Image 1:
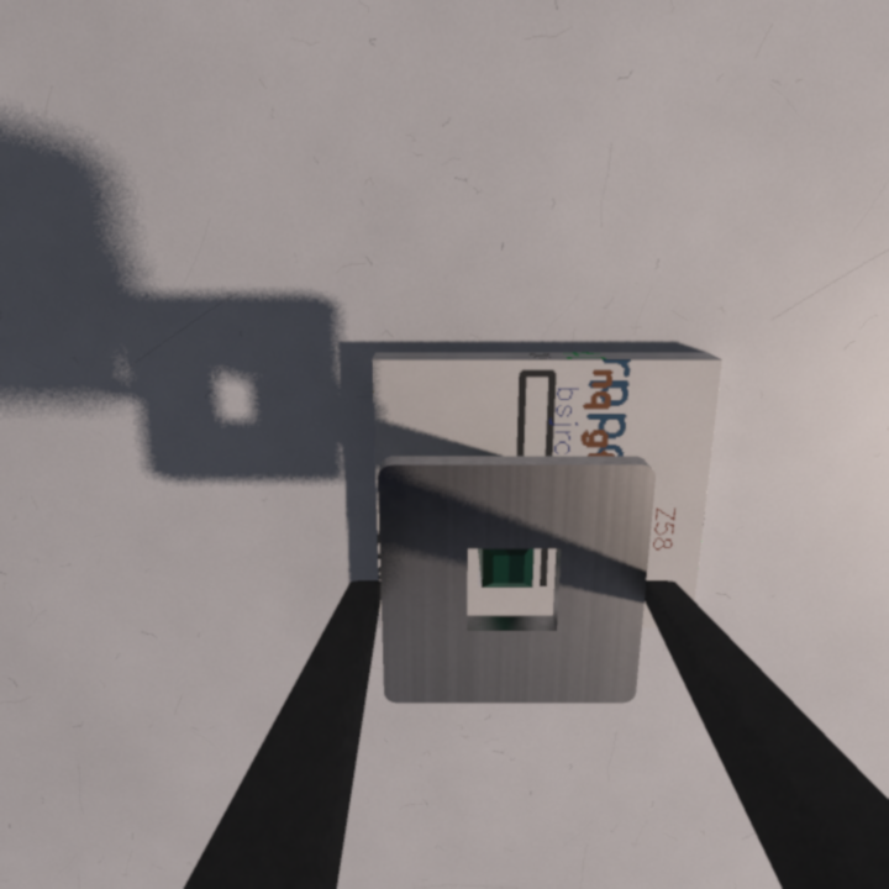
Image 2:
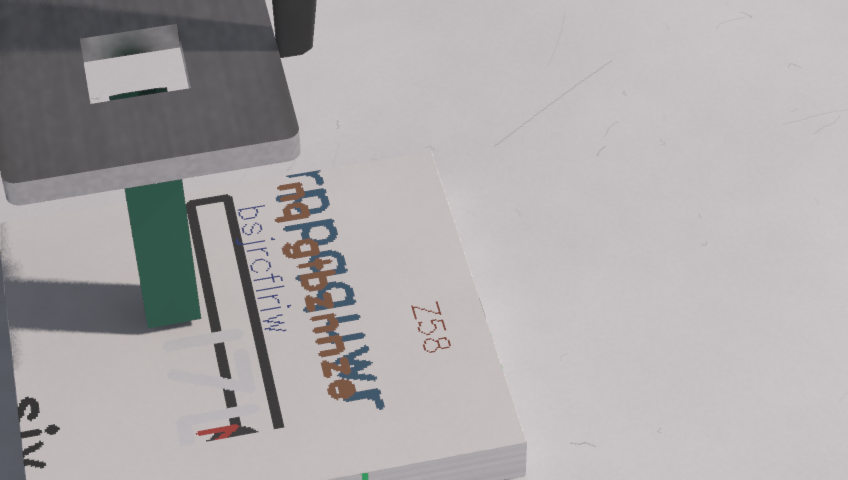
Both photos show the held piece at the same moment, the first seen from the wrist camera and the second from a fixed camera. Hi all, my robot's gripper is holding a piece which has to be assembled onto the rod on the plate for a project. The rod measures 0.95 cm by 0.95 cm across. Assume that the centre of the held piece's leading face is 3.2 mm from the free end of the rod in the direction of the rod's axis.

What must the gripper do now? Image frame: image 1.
It's lined up and straight, so slide it straight on.
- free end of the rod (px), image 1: (508, 569)
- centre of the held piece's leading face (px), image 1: (510, 576)
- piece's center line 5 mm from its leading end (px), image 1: (513, 590)
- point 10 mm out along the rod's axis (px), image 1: (513, 596)
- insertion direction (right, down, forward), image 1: [0.00, -0.29, 0.96]
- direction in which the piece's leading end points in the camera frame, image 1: [0.00, -0.29, 0.96]
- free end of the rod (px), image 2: (140, 102)
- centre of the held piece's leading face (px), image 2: (138, 86)
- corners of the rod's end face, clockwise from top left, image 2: (120, 93), (155, 88), (160, 111), (124, 116)
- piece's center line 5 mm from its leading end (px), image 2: (134, 63)
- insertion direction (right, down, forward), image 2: [0.01, 0.69, 0.73]
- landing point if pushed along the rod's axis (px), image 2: (140, 101)
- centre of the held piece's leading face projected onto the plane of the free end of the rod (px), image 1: (509, 568)
